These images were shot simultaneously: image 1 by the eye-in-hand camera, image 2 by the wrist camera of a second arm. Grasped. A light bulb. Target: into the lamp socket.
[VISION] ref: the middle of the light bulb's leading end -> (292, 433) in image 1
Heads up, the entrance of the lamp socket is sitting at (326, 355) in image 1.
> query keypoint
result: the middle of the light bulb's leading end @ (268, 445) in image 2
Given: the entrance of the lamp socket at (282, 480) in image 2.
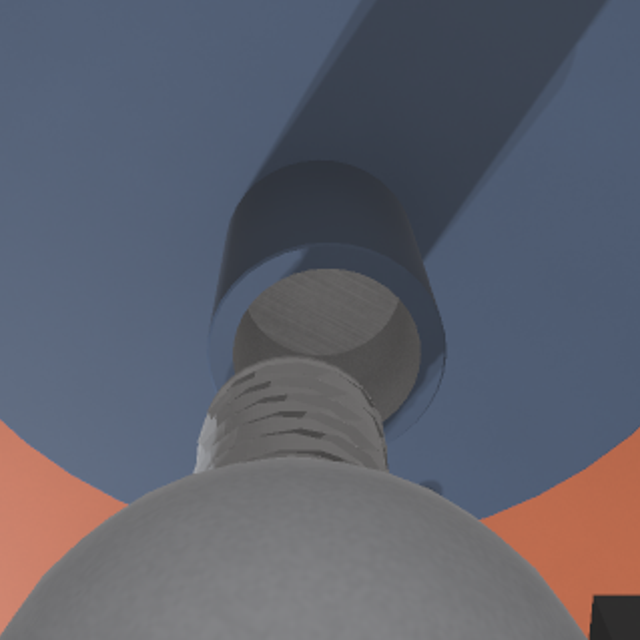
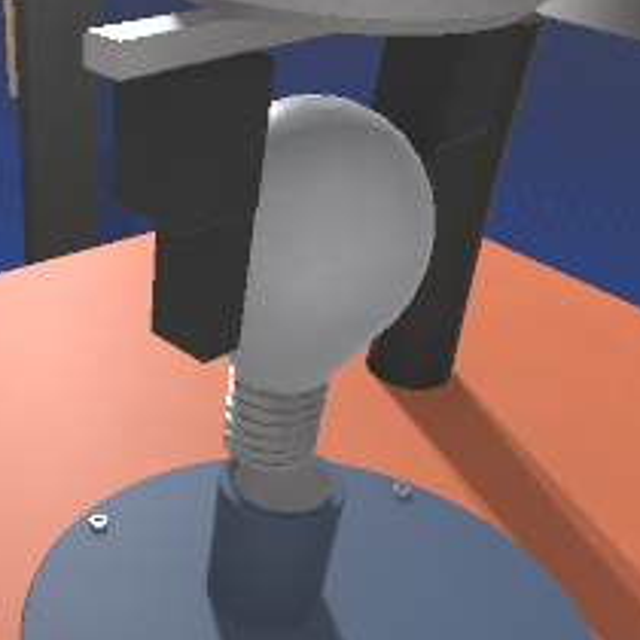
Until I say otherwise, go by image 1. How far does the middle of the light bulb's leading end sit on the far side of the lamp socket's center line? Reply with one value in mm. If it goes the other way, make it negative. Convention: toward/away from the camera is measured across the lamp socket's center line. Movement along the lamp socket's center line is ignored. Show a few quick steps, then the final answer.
Image 1: leading end at (292, 433), lamp socket at (326, 355)
Image 2: leading end at (268, 445), lamp socket at (282, 480)
Let g be the gap along the axis, d the offset away from image 1's camera, and s the offset to the right in image 1
s ≈ -5.2 mm
In image 1 it looks 10.4 mm out along the axis: 0.46 g + 0.89 d + 0.03 s = 10.4
In image 2 it looks 8.8 mm out along the axis: 0.8 g + 0.34 d - 0.5 s = 8.8
Solving: g = 3.5 mm, d = 10.1 mm
=> 10.1

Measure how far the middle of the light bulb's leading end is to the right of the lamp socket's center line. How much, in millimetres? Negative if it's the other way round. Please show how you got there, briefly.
Leading end at (292, 433), lamp socket at (326, 355)
Gap along the axis ≈ 3.5 mm
Pushed straight in, it lands at (292, 420)
Its miss has a component of 36.4 px to the left
Scale that way ≈ 6.99 px/mm
Offset = 36.4 / 6.99 = 5.2 mm
=> -5.2
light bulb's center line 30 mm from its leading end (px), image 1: (292, 578)
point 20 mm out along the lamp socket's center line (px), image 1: (332, 432)
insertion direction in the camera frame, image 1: [0.00, -0.28, 0.96]
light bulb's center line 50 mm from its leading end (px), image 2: (295, 274)
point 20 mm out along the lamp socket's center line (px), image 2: (293, 418)
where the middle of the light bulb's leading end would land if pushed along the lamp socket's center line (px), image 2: (266, 455)
